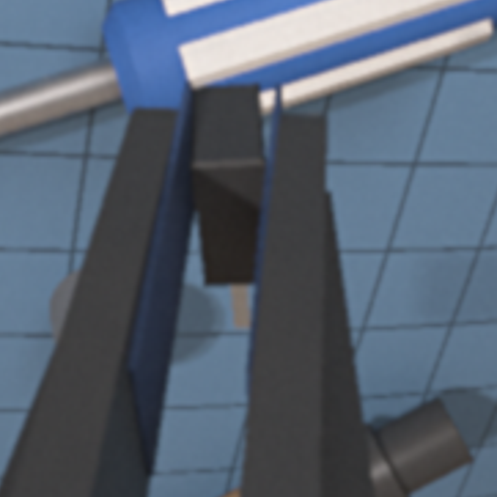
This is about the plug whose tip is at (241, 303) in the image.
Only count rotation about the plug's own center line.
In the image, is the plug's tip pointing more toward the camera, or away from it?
Away

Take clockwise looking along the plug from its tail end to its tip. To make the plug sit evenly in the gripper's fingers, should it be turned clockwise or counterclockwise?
Clockwise
